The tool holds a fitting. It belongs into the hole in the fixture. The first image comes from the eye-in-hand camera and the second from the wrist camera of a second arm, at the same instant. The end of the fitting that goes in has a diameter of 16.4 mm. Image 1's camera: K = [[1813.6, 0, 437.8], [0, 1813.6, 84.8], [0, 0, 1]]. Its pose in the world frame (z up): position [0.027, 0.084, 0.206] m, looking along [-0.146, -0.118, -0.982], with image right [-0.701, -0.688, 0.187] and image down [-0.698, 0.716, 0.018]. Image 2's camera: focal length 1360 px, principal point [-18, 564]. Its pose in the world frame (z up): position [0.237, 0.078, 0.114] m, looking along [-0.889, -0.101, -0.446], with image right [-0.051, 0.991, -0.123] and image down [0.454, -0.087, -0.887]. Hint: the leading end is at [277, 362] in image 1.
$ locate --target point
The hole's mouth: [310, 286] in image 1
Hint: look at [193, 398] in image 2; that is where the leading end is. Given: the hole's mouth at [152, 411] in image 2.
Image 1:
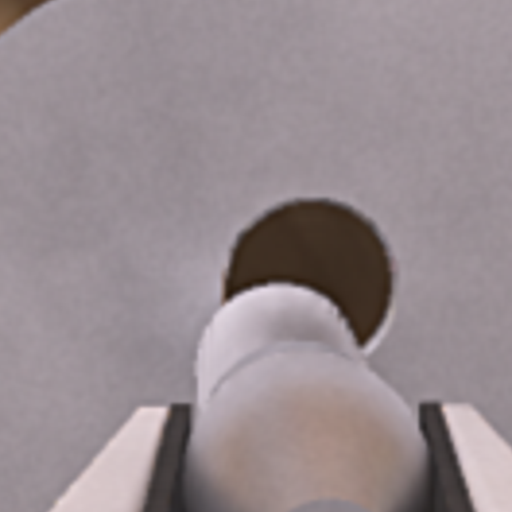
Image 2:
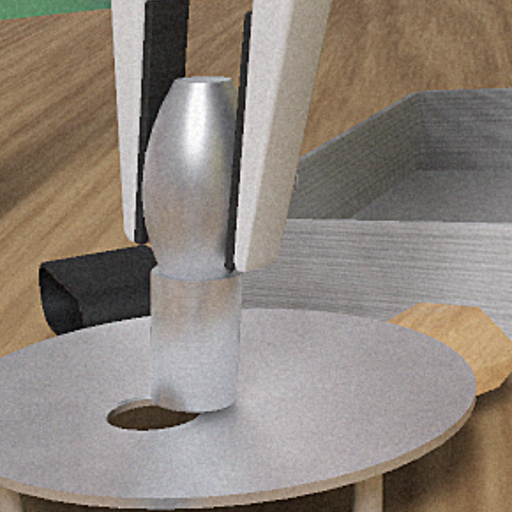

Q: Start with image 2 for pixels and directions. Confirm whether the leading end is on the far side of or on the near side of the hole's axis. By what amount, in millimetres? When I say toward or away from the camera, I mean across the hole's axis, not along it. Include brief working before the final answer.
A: Leading end at [193, 398], hole at [152, 411]
Gap along the axis ≈ 0.8 mm
Pushed straight in, it lands at [193, 402]
Its miss has a component of 6.0 px to the far side
Scale that way ≈ 1.89 px/mm
Offset = 6.0 / 1.89 = 3.2 mm
=> 3.2 mm to the far side
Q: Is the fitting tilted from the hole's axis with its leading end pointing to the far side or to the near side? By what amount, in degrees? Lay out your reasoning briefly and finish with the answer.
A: Leading end at [193, 398]
50 mm back along its center line: [201, 123]
If it were straight, that would be at [177, 126]
The difference has a component of 1.7 px to the far side
At about 1.01 px/mm, that's 1.7 / 1.01 = 1.7 mm
Its tail end leans asin(1.7 / 50) = 2° that way, so its leading end points to the near side
=> 2° to the near side
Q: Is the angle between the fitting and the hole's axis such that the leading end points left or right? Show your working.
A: Leading end at [193, 398]
50 mm back along its center line: [201, 123]
If it were straight, that would be at [177, 126]
The difference has a component of 24.2 px right
At about 5.87 px/mm, that's 24.2 / 5.87 = 4.1 mm
Its tail end leans asin(4.1 / 50) = 5° that way, so its leading end points left
=> Left
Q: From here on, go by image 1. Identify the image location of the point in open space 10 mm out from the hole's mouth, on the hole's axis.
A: [323, 299]
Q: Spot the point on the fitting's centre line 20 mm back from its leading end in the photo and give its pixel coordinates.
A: [291, 417]
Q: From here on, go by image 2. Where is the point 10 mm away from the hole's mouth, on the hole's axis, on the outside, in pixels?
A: [149, 361]
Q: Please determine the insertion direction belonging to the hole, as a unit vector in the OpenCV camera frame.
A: [0.12, 0.89, 0.45]
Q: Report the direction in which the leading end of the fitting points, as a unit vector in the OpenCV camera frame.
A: [0.04, 0.90, 0.43]
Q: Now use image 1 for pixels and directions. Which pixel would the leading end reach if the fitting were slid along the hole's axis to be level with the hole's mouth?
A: [276, 361]
